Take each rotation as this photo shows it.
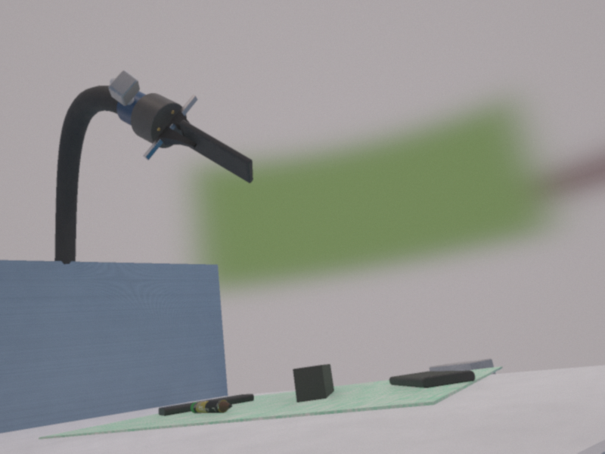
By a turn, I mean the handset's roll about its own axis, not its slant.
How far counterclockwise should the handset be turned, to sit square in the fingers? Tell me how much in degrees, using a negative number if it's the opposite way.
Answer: 12
